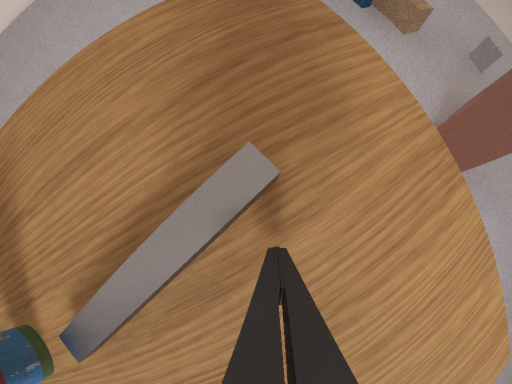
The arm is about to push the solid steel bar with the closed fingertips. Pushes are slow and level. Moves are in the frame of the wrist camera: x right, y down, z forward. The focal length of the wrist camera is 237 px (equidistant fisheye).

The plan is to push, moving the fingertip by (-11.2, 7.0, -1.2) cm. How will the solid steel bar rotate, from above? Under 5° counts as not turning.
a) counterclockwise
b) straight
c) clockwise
b
